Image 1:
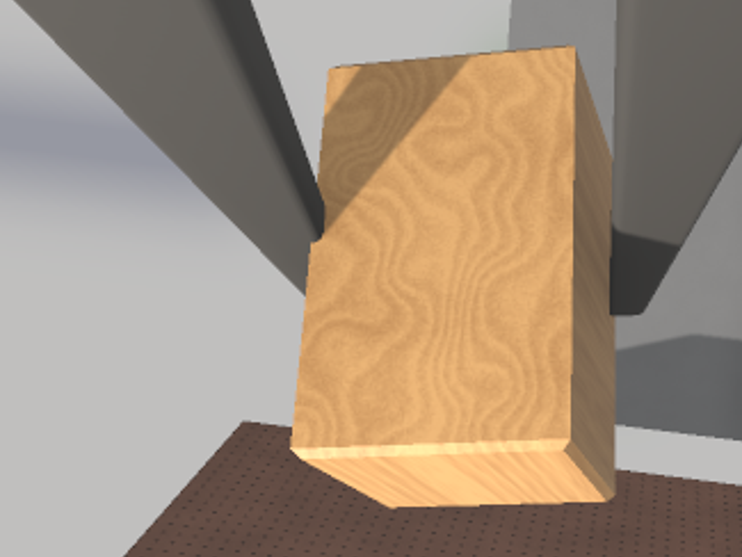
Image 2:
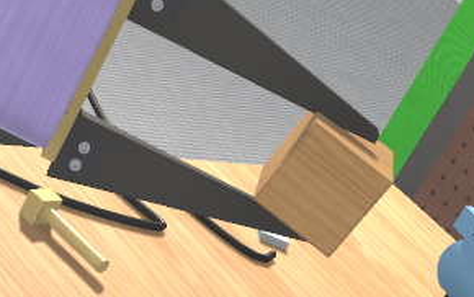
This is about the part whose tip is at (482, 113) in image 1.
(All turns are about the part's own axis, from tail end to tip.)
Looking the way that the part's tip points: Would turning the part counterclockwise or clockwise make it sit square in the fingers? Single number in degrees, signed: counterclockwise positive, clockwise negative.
-10
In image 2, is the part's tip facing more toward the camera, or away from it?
toward
